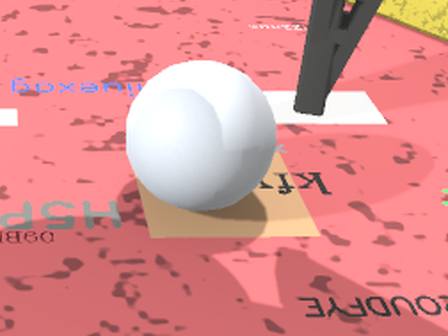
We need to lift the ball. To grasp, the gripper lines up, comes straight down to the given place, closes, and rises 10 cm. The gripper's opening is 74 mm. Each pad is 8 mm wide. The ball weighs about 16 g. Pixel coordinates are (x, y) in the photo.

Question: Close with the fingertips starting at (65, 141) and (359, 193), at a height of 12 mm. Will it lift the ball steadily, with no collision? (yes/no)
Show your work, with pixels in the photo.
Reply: Way in: clear.
The fingers overlap it by 25 mm from their tips.
Width at the pads: 37 mm
Once gripped, the pads press on it head-on.
Weight: about 16 g
Center of mass: (200, 135), 4 mm horizontally from the middle of where it's gripped
The pads can hold that.
Answer: yes
